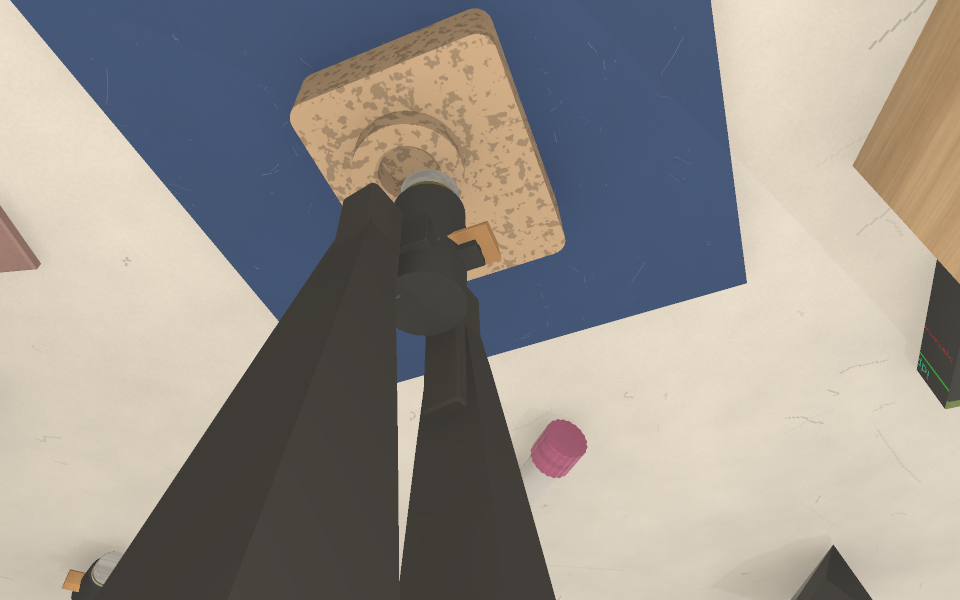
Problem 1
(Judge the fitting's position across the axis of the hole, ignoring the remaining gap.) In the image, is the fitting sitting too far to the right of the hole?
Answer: Yes

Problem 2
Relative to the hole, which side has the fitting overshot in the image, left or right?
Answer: Right

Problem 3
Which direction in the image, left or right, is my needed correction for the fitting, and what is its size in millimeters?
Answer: Left, 5 mm

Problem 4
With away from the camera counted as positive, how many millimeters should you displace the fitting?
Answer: -2 mm
